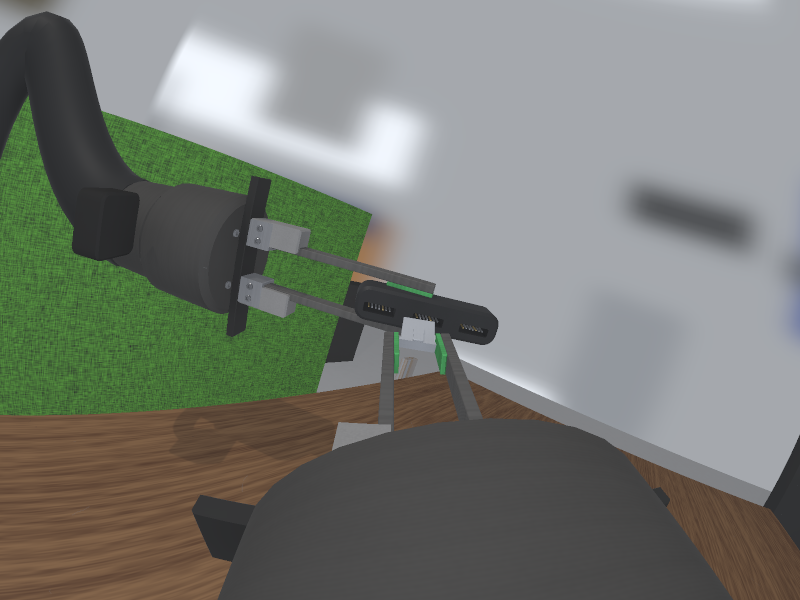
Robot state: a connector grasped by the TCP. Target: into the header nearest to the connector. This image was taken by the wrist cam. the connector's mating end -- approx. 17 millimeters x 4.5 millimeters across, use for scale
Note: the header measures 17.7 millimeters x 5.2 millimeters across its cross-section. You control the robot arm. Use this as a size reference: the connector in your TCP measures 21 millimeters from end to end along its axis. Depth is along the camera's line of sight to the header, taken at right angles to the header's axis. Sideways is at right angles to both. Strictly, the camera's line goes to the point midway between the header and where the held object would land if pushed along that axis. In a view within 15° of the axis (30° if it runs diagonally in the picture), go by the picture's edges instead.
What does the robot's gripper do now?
Tilt the connector's rear end 13° right and 10° towards the camera, pivoting on its leading end. Turn it 6° clockwise, as seen from its rear end. Move the connector 5.0 mm right and 2.8 mm away from the camera. Then guide it straight in.
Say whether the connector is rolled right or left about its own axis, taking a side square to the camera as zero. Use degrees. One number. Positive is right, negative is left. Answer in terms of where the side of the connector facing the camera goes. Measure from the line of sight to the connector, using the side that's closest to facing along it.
6
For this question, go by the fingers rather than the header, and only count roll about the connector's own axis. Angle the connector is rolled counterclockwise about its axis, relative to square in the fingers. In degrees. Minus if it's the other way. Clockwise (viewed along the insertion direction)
-6
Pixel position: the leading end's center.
(418, 322)
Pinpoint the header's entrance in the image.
(427, 320)
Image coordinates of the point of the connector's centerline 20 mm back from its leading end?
(417, 344)
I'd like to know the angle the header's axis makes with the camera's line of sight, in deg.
20°
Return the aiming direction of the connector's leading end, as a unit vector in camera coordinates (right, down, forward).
[0.10, -0.47, 0.88]
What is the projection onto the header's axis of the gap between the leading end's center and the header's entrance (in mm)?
5.1 mm
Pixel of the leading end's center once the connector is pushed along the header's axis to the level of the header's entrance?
(417, 319)
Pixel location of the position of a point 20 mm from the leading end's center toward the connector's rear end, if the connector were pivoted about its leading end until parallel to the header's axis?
(423, 335)
